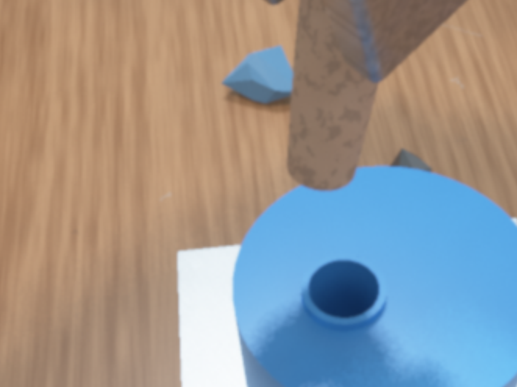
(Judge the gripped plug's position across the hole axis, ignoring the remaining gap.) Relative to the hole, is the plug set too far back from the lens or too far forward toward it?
Too far back from the lens, 5.8 mm.
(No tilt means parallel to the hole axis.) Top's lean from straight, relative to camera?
6° away from the camera.
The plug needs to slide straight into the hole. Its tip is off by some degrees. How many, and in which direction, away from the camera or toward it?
6 degrees, toward the camera.
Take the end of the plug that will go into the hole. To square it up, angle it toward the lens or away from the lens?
Away from the lens
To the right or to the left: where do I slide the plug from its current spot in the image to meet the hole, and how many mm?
To the right, 4.8 mm
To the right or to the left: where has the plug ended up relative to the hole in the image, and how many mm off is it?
To the left, 4.8 mm
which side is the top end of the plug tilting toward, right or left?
right
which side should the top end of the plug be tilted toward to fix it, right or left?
left
